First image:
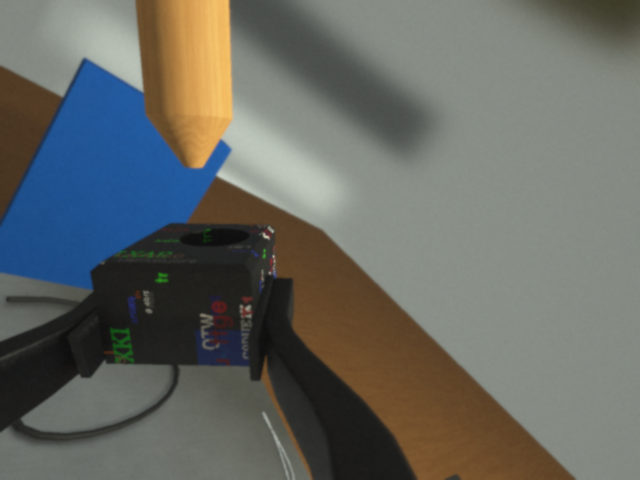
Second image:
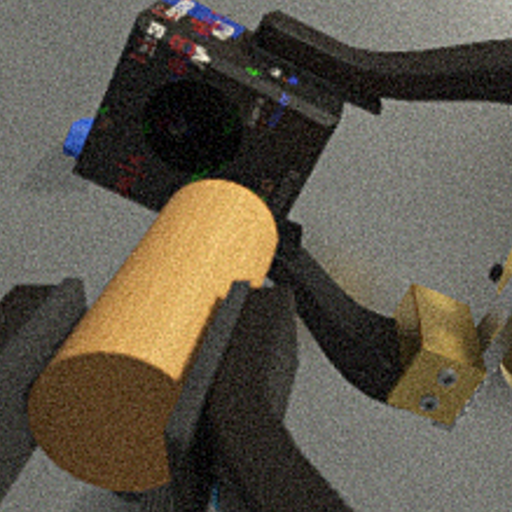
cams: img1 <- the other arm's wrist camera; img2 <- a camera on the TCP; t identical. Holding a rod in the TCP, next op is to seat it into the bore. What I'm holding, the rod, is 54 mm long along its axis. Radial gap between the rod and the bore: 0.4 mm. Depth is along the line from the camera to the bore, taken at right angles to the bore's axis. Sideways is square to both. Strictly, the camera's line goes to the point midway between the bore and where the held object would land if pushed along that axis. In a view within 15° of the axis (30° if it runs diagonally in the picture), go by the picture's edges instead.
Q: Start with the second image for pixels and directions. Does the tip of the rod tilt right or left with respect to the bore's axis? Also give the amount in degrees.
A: Right, 1°

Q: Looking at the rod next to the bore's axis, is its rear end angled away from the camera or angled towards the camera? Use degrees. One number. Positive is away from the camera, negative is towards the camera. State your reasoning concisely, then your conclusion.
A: If it were straight, the rod would be seen about 28° from end-on
It's seen about 27° from end-on
Its rear end leans 28 - 27 = 1° towards the camera, so its tip points away from the camera
=> -1

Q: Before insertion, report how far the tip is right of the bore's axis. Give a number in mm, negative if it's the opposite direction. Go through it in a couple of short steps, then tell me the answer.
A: Tip at (233, 205), bore at (192, 128)
Gap along the axis ≈ 19.5 mm
Pushed straight in, it lands at (256, 160)
Its miss has a component of 71.3 px right
Scale that way ≈ 5.66 px/mm
Offset = 71.3 / 5.66 = 12.6 mm
=> 12.6
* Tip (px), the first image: (193, 167)
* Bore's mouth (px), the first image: (215, 236)
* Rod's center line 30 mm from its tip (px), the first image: (184, 13)
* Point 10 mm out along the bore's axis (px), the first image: (213, 200)
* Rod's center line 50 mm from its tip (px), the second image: (129, 397)
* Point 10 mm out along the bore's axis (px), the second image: (177, 148)
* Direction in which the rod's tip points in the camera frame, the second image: [0.01, -0.39, 0.92]
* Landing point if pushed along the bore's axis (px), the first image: (200, 251)
